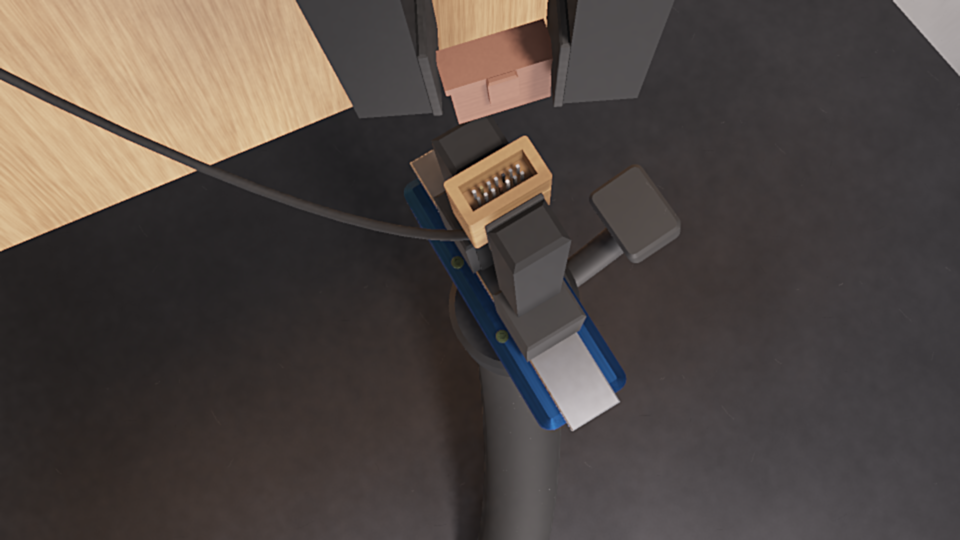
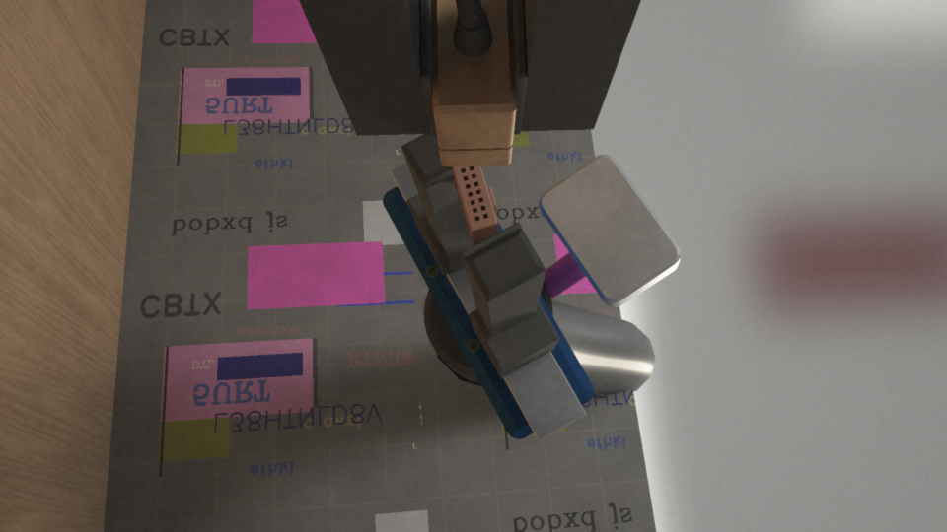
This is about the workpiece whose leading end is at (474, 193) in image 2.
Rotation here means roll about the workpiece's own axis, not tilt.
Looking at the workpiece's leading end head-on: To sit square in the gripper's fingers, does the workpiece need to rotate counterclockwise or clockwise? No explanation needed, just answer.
Counterclockwise

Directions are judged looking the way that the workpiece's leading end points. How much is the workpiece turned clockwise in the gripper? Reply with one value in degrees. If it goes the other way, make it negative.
-13

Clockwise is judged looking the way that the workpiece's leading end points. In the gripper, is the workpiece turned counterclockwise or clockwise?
Counterclockwise

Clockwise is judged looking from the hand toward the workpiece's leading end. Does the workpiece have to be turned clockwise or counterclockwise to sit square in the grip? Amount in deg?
Clockwise, 13°
